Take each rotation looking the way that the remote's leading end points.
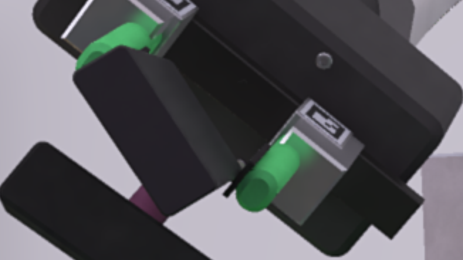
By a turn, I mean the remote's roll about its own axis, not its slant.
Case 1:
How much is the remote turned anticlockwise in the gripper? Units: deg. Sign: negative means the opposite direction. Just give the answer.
19

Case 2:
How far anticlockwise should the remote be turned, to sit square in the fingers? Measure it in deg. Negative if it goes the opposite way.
-19

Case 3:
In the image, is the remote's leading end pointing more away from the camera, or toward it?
toward
